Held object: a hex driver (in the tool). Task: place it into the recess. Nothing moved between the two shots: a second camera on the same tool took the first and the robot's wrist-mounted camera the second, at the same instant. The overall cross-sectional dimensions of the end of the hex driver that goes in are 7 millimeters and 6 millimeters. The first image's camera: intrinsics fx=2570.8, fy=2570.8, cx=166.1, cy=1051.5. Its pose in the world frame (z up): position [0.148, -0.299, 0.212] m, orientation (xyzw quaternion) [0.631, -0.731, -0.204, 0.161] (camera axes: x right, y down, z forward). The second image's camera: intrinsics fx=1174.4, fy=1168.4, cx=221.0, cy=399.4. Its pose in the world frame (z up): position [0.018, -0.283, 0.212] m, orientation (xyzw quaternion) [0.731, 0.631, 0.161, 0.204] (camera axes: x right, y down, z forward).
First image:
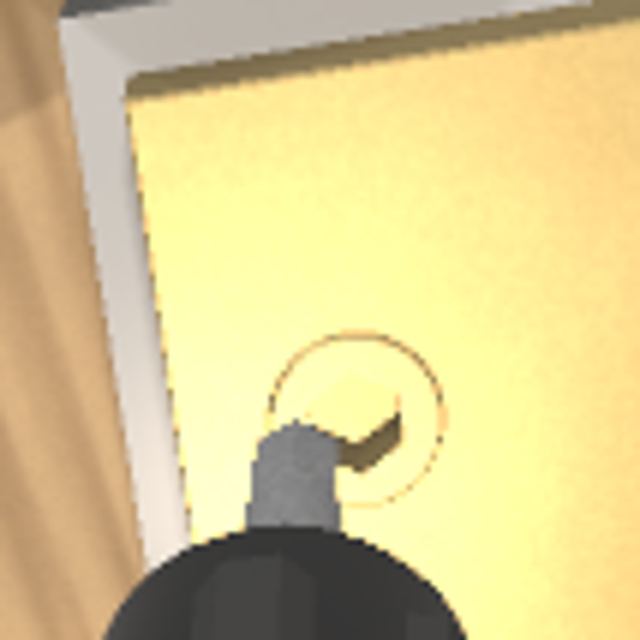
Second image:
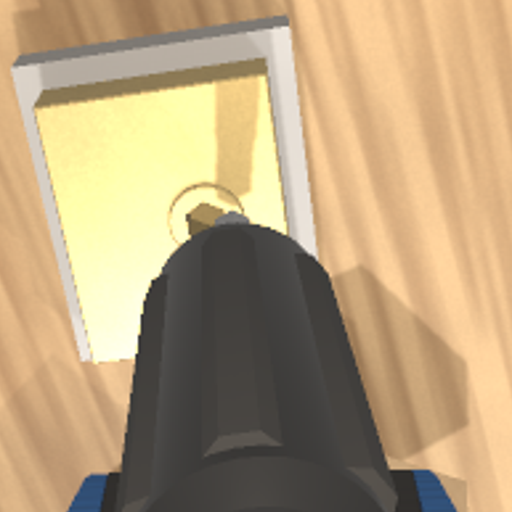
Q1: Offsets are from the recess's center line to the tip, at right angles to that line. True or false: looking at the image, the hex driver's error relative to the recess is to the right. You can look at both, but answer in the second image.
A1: True

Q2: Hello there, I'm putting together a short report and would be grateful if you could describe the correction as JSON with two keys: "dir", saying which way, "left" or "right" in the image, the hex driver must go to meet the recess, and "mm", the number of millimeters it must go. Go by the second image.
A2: {"dir": "left", "mm": 4.5}

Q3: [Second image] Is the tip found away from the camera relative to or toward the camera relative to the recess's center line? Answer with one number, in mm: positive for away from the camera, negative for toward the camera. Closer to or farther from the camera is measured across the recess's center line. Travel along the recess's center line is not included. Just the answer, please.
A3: -1.4

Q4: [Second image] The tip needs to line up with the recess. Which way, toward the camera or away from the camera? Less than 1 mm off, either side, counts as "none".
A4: away

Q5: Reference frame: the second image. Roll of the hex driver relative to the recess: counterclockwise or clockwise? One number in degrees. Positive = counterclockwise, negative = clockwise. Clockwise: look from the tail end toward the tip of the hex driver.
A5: -7.2

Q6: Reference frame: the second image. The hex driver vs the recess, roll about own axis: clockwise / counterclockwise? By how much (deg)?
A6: clockwise, 7.2 deg

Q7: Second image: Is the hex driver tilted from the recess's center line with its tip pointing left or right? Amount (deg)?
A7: left, 1.8 deg

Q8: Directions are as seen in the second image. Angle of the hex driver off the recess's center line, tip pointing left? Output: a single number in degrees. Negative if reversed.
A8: +1.8

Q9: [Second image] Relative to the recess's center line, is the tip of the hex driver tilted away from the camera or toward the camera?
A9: away

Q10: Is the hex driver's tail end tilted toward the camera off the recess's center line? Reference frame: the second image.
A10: yes
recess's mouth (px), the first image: (356,424)
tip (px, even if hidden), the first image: (295,461)
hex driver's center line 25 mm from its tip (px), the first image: (289,612)
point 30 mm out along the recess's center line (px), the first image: (375,558)
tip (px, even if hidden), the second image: (232,228)
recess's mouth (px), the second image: (206,222)
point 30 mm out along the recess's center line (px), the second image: (199,295)
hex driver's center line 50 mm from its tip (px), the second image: (242,337)
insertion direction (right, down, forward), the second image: [0.02, -0.50, 0.87]
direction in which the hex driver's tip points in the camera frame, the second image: [-0.02, -0.42, 0.91]
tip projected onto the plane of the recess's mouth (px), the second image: (233,216)
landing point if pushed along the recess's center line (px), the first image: (294,439)
